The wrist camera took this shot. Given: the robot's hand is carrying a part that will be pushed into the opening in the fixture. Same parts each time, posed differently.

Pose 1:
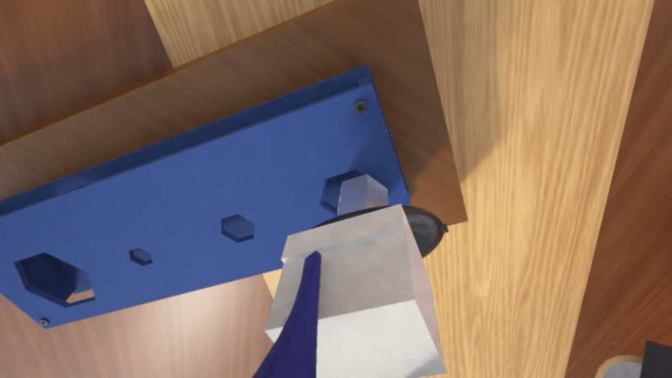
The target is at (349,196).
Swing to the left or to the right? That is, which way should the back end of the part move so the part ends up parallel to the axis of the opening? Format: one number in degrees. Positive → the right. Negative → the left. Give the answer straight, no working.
3
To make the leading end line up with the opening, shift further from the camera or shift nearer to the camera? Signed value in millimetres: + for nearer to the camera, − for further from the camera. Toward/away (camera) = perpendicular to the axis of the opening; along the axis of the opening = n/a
-2
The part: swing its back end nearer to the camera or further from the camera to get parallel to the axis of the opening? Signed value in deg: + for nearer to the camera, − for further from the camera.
0
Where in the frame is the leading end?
(362,194)
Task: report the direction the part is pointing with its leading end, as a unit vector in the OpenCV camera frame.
[0.08, -0.54, 0.84]

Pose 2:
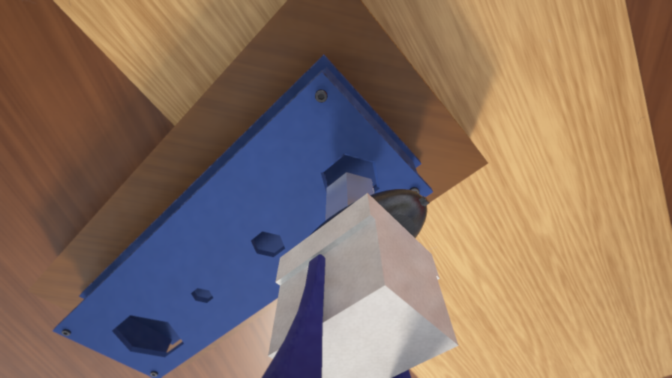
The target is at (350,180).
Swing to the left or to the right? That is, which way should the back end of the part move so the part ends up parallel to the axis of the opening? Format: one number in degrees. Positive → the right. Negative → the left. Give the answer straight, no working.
0
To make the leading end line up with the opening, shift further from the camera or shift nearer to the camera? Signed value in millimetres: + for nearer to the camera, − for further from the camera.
0
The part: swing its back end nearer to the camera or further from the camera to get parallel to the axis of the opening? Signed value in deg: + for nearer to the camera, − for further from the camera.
0
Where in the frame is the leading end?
(351,193)
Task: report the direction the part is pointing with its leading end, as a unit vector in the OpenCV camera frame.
[0.00, -0.54, 0.84]

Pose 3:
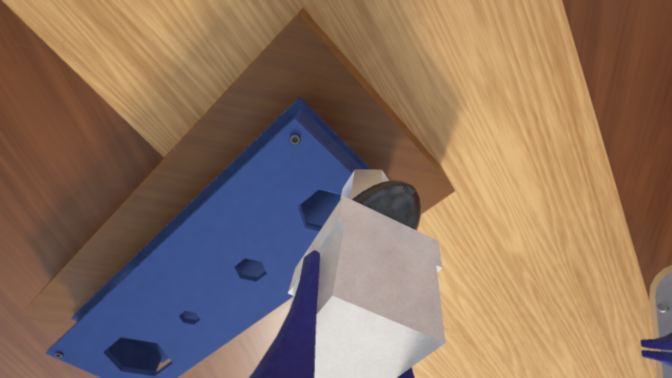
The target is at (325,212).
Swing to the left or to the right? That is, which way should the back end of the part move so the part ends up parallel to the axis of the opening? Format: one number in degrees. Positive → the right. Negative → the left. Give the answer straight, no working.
9
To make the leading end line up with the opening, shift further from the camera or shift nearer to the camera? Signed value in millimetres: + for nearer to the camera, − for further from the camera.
-19
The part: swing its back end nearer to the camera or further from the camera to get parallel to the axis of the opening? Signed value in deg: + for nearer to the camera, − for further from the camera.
5
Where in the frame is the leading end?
(368,187)
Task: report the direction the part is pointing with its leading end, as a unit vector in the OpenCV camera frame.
[0.13, -0.59, 0.79]
